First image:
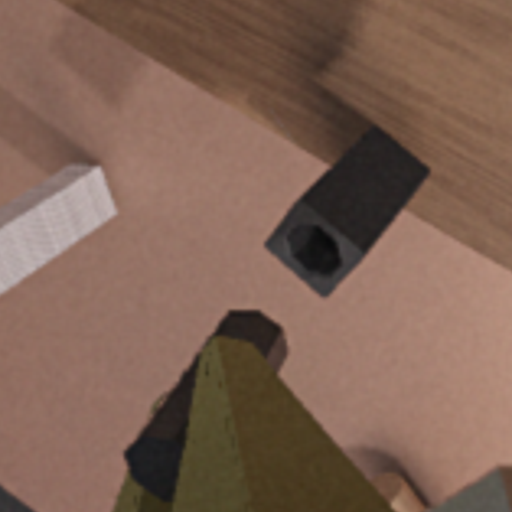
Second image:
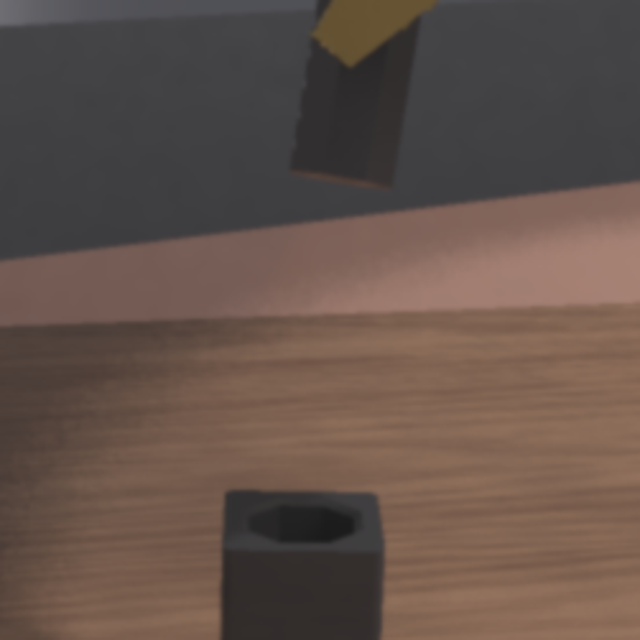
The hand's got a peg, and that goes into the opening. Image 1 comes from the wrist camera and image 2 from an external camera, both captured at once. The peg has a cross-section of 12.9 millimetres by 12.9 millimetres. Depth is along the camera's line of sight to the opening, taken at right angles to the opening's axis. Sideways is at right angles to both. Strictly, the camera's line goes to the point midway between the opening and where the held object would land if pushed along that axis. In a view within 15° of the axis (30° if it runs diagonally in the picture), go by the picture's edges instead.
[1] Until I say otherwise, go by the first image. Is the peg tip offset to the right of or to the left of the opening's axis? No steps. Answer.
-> right
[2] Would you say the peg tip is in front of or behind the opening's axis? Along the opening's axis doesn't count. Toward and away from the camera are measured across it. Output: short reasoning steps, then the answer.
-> The first image: leading end at [251, 340], opening at [312, 250]
The second image: leading end at [339, 180], opening at [302, 519]
Let g be the gap along the axis, d the offset away from the first image's camera, and s the offset to the right in the first image
s ≈ 3.4 mm
In the first image it looks 18.6 mm out along the axis: 0.73 g + 0.69 d - 0.01 s = 18.6
In the second image it looks 42.7 mm out along the axis: 0.93 g - 0.38 d = 42.7
Solving: g = 39.8 mm, d = -15.1 mm
Final answer: in front
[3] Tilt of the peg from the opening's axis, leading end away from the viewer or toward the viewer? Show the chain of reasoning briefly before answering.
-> If it were straight, the peg would be seen about 55° from end-on
It's seen about 40° from end-on
Its back end leans 55 - 40 = 15° toward the viewer, so its leading end points away from the viewer
Final answer: away
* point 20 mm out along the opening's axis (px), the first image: [263, 301]
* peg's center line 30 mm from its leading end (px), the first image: [180, 452]
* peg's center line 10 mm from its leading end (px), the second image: [353, 101]
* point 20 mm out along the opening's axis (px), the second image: [307, 366]
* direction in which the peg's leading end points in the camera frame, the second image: [-0.17, 0.99, 0.00]
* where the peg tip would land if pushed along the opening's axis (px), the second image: [329, 477]
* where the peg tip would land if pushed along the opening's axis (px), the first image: [357, 224]
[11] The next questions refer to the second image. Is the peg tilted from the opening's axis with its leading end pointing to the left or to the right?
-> left
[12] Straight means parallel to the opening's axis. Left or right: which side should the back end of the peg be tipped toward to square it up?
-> Left
